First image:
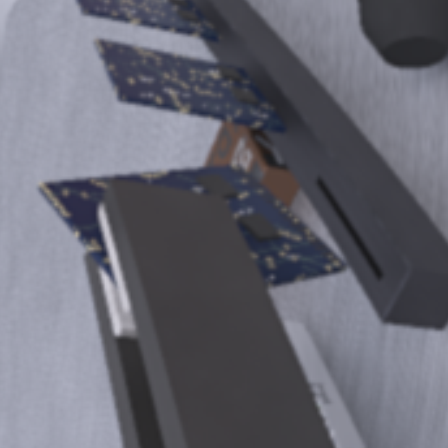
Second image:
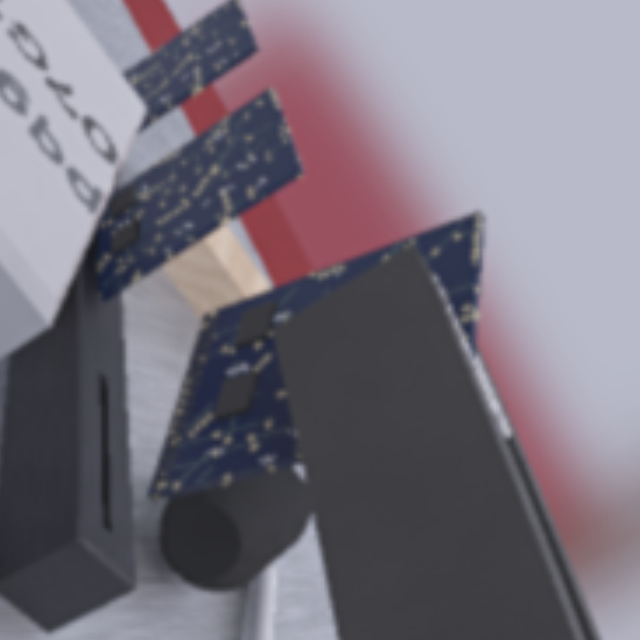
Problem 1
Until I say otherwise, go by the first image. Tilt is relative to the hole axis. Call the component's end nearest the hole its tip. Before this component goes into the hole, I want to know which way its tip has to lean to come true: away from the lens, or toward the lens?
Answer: Toward the lens
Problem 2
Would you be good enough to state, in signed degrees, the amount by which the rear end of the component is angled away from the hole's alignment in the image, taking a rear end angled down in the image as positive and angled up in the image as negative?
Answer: +12°
